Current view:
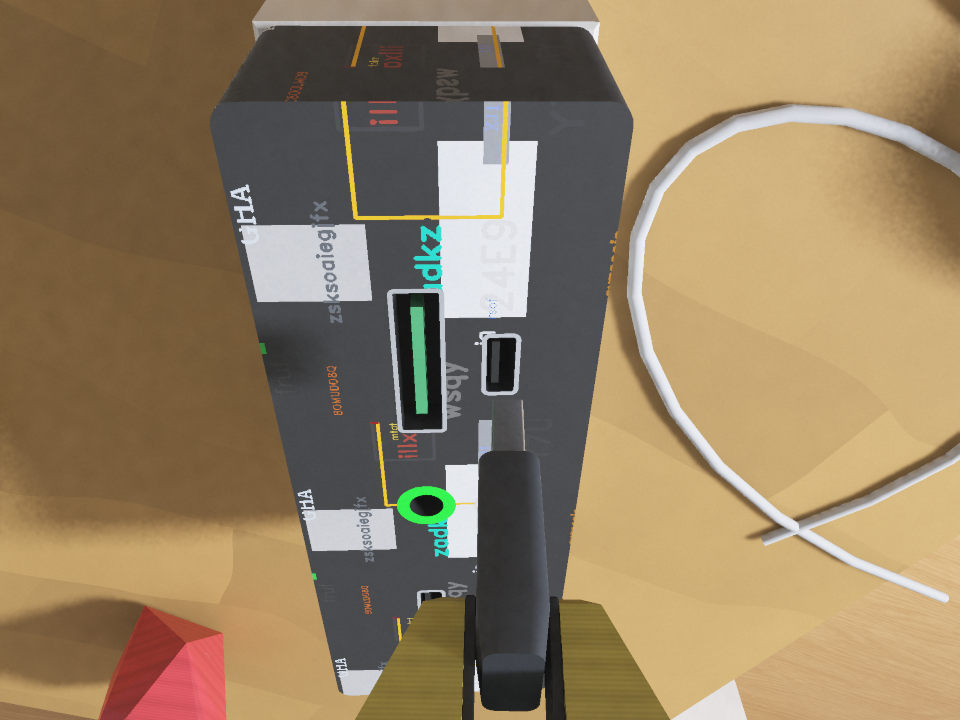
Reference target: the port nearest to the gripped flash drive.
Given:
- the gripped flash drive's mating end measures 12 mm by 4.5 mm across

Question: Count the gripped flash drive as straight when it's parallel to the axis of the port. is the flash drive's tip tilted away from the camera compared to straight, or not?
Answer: yes
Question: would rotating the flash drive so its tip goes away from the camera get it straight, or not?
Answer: no
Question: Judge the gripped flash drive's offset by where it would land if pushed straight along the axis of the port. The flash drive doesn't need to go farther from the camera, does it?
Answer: Yes, it does.
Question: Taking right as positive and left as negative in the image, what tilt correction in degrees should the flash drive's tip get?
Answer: -3°
